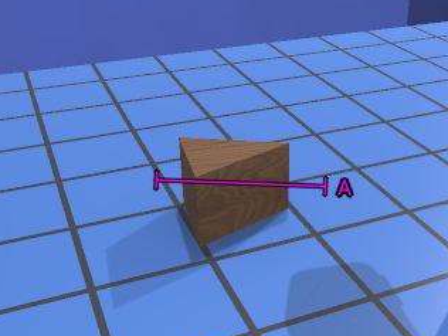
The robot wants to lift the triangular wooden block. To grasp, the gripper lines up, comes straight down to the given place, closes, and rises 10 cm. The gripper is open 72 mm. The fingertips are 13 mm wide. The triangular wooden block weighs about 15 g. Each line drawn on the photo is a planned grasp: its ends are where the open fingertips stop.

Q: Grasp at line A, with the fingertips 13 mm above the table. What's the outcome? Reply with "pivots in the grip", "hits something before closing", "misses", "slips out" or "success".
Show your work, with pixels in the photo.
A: Open fingertips: (156, 179) and (325, 186)
Way in: clear.
The fingers overlap it by 18 mm from their tips.
Width at the pads: 46 mm
Once gripped, the pads press on it head-on.
Weight: about 15 g
Center of mass: (223, 185), 9 mm horizontally from the middle of where it's gripped
The pads can hold that.
Answer: success
